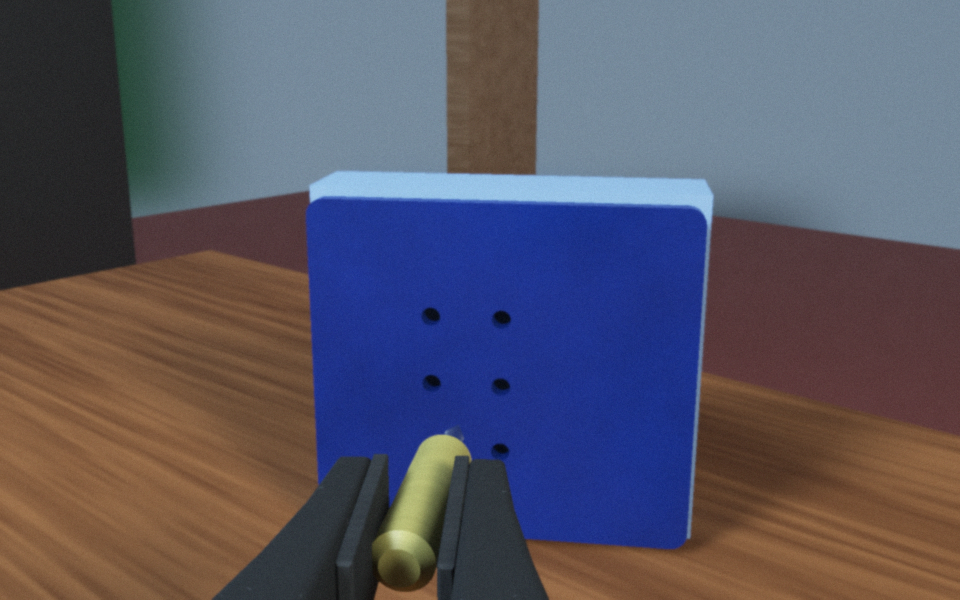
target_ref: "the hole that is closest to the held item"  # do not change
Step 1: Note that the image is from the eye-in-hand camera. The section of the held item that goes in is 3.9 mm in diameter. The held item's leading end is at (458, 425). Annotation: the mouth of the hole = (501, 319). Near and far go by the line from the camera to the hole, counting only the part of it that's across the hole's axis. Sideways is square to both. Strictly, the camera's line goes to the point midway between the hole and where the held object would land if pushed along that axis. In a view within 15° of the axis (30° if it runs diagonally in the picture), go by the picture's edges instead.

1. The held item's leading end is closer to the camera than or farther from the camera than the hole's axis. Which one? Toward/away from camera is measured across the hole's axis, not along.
Farther
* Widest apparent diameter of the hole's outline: 19 px
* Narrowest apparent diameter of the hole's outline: 18 px
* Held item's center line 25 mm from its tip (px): (435, 480)
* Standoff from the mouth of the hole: 72.4 mm
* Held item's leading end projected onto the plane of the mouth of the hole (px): (501, 322)
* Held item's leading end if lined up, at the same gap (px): (458, 422)
